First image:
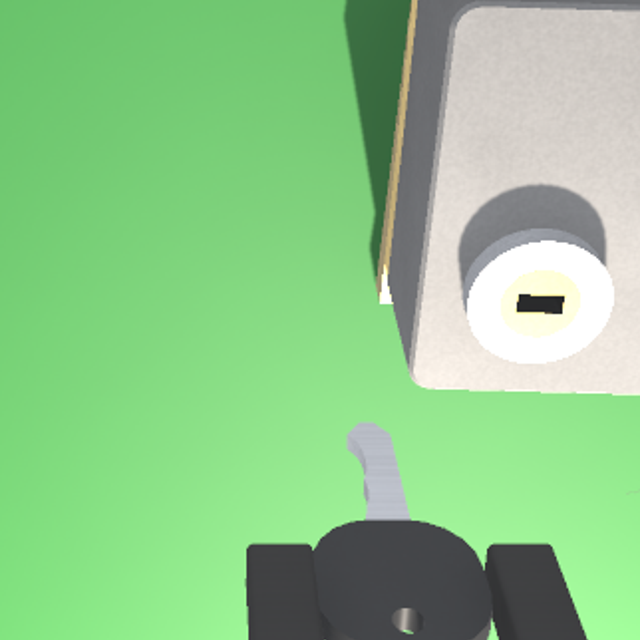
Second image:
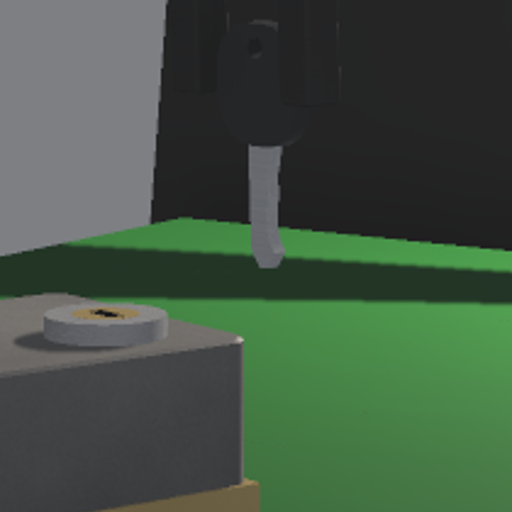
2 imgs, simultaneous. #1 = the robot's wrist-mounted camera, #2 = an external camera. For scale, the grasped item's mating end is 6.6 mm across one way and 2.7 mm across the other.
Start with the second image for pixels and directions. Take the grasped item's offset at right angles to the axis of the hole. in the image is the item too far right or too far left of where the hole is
too far right
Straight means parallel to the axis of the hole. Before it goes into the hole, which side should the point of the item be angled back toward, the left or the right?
It should be angled back toward the left.
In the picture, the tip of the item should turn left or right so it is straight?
left
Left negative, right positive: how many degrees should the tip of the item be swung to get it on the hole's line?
-2.0°
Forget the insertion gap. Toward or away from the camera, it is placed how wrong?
Too much toward the camera
